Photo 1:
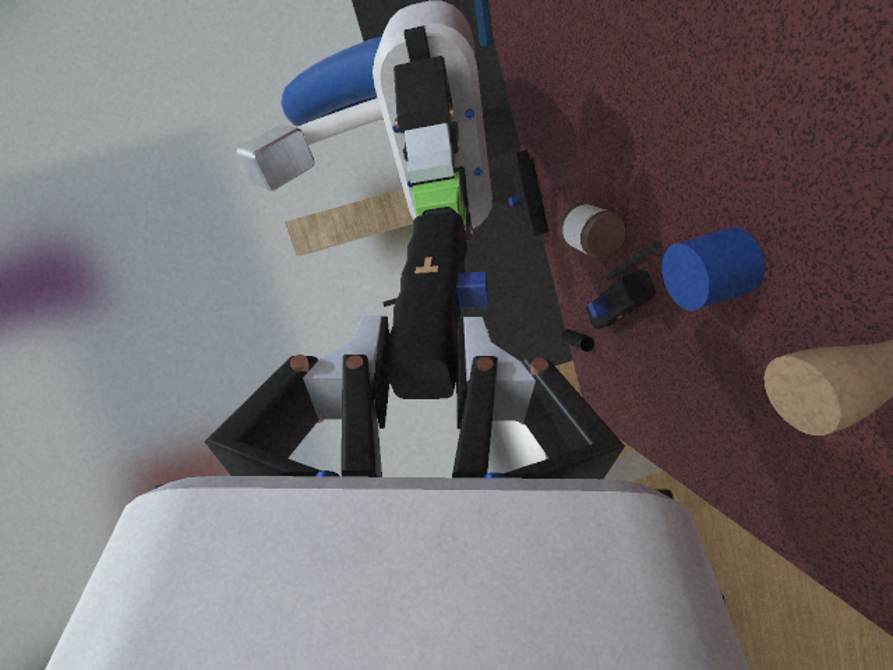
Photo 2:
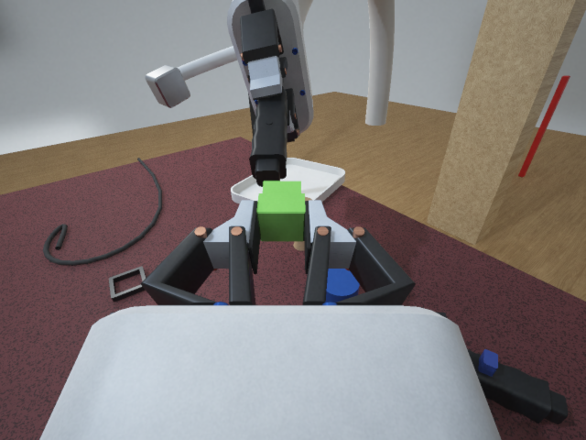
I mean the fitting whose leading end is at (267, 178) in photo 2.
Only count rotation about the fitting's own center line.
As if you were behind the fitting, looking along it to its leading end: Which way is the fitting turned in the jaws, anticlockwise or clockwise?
Anticlockwise
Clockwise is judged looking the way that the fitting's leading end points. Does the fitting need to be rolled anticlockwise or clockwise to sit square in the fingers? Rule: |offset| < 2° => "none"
Clockwise
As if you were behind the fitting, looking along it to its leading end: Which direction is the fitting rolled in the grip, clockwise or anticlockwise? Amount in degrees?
10° anticlockwise
